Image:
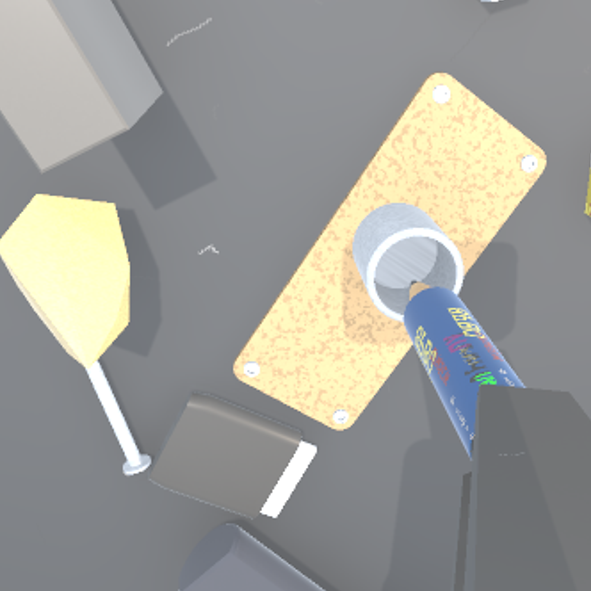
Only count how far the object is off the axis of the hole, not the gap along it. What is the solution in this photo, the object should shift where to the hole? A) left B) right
B
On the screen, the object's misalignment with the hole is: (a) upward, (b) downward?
(b) downward
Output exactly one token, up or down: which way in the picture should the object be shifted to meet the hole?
up
